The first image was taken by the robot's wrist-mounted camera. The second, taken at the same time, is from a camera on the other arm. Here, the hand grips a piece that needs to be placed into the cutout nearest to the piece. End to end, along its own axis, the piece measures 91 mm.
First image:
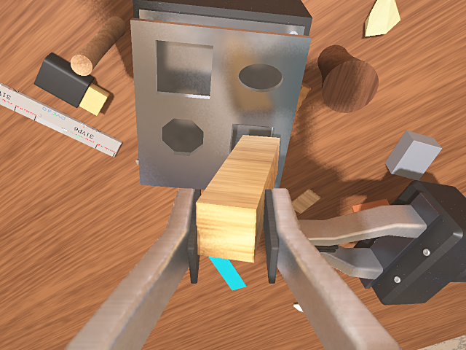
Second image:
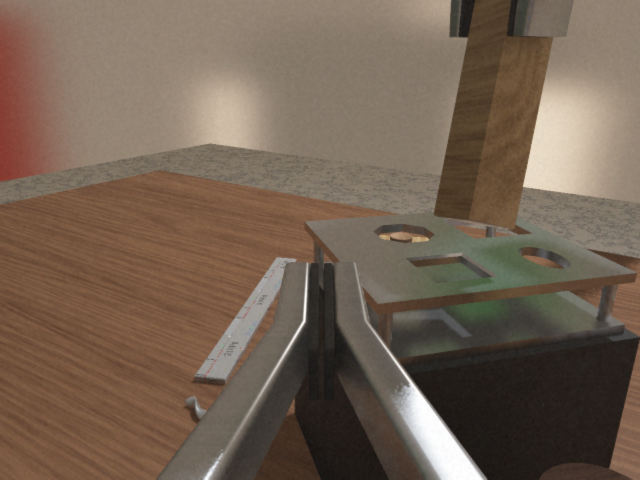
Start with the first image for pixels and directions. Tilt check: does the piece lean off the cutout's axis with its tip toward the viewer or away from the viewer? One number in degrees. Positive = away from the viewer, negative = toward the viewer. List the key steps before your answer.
Tip at (260, 153)
50 mm back along its center line: (245, 187)
If it were straight, that would be at (266, 214)
The difference has a component of 24.2 px toward the viewer
At about 1.71 px/mm, that's 24.2 / 1.71 = 14.2 mm
Its tail end leans asin(14.2 / 50) = 16° that way, so its tip points away from the viewer
Answer: 16

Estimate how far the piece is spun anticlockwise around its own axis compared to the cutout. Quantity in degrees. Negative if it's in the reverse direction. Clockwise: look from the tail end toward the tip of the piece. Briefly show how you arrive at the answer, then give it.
Across its tip, its midline runs from (243, 152) to (277, 155)
Matched to the cutout, that would run from (243, 150) to (277, 156)
So it's rolled about 6° anticlockwise
Answer: 6

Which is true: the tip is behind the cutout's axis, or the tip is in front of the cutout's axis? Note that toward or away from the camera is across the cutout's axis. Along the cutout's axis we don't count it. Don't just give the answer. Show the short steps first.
The first image: tip at (260, 153), cutout at (251, 143)
The second image: tip at (472, 222), cutout at (450, 266)
Let g be the gap along the axis, d the offset away from the first image's camera, and s the offset to the right in the first image
s ≈ 5.0 mm
In the first image it looks 6.1 mm out along the axis: 0.52 g + 0.85 d - 0.02 s = 6.1
In the second image it looks 16.7 mm out along the axis: 0.93 g - 0.25 d - 0.26 s = 16.7
Solving: g = 18.3 mm, d = -3.9 mm
Answer: in front

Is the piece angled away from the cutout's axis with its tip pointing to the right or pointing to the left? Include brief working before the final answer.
Tip at (260, 153)
50 mm back along its center line: (245, 187)
If it were straight, that would be at (266, 214)
The difference has a component of 18.9 px to the left
At about 2.24 px/mm, that's 18.9 / 2.24 = 8.4 mm
Its tail end leans asin(8.4 / 50) = 10° that way, so its tip points to the right
Answer: right
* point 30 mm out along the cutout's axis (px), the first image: (253, 172)
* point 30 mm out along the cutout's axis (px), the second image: (458, 189)
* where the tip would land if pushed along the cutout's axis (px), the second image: (467, 269)
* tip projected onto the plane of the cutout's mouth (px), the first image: (258, 137)

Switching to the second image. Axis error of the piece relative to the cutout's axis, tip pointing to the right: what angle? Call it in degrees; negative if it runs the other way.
-5
